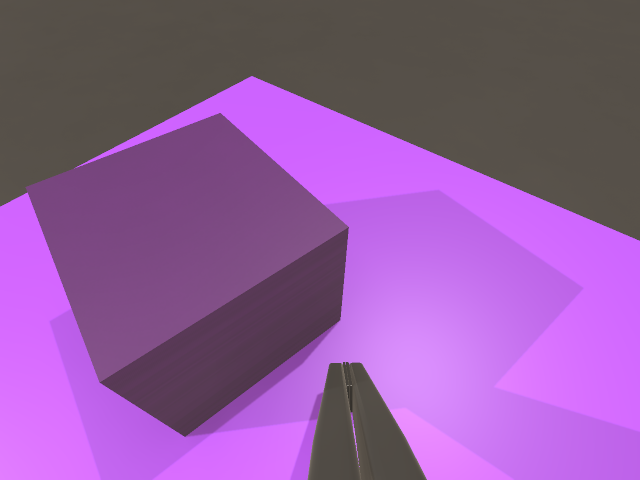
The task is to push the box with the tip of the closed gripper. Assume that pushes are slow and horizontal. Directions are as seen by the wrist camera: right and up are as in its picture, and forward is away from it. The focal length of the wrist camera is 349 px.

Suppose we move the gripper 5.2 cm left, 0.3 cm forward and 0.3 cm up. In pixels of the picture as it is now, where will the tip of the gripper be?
(220, 362)

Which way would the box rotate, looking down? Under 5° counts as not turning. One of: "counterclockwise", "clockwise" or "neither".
clockwise

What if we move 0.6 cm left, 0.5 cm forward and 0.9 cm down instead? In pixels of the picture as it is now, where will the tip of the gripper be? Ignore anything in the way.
(331, 389)

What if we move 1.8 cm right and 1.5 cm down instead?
(389, 410)
